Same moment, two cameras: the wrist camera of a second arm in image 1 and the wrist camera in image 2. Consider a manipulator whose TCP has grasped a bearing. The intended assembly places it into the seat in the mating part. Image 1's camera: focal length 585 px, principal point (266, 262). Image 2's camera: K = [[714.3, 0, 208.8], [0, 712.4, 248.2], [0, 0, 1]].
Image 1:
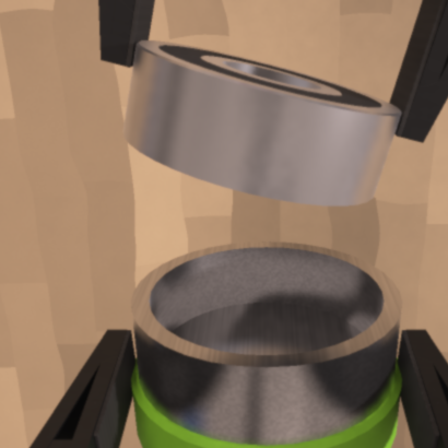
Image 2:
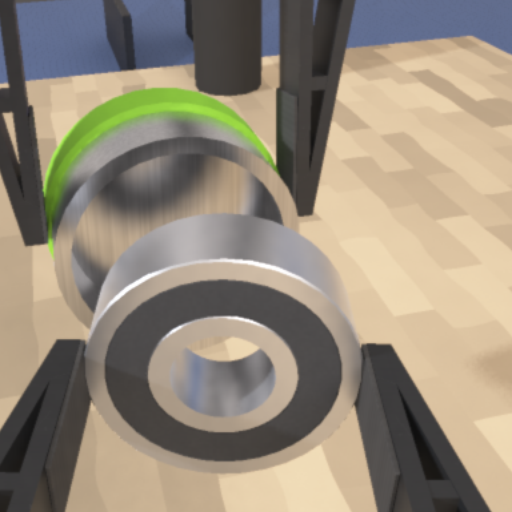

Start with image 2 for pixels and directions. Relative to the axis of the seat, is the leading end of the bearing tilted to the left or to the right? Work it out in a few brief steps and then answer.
Leading end at (223, 324)
10 mm back along its center line: (222, 360)
If it were straight, that would be at (237, 358)
The difference has a component of 14.3 px to the left
At about 6.05 px/mm, that's 14.3 / 6.05 = 2.4 mm
Its rear end leans asin(2.4 / 10) = 14° that way, so its leading end points to the right
=> right
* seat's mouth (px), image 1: (266, 291)
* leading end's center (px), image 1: (252, 157)
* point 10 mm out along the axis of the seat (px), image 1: (266, 244)
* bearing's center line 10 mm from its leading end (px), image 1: (265, 101)
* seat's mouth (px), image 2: (181, 254)
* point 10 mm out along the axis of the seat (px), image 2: (190, 279)
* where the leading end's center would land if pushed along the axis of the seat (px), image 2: (193, 251)
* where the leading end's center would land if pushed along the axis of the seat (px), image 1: (253, 292)
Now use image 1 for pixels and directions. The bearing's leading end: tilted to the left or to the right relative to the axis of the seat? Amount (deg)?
14° left
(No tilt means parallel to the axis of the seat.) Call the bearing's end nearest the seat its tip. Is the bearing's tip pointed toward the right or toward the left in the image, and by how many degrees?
Toward the left, 14°
